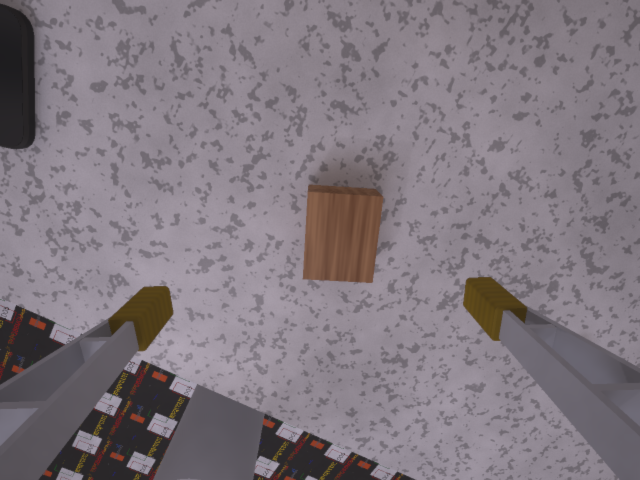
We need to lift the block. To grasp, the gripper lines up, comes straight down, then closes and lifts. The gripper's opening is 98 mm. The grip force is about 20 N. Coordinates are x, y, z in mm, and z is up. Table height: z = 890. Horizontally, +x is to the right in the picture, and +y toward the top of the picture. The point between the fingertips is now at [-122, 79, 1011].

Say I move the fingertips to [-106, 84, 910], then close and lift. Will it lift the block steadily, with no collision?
Yes.
